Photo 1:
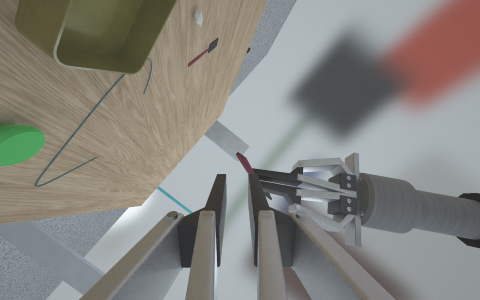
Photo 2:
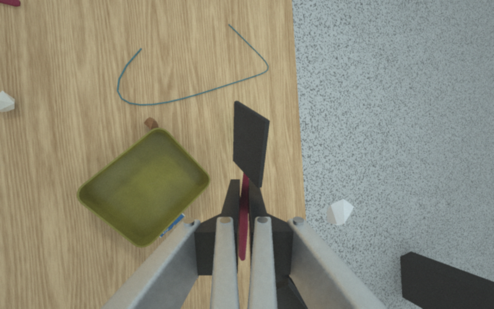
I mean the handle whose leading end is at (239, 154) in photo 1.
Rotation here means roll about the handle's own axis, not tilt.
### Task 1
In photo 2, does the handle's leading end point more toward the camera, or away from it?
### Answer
away

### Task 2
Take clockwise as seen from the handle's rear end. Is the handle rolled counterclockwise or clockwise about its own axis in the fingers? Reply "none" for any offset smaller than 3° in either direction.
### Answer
counterclockwise
